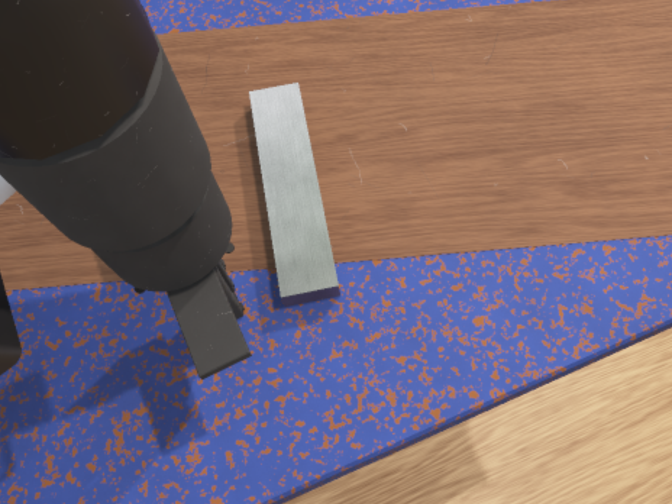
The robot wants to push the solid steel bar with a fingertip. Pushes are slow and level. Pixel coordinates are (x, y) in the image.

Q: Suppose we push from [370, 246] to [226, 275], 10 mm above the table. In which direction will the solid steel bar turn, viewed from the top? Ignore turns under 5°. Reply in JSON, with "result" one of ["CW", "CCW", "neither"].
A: {"result": "CW"}
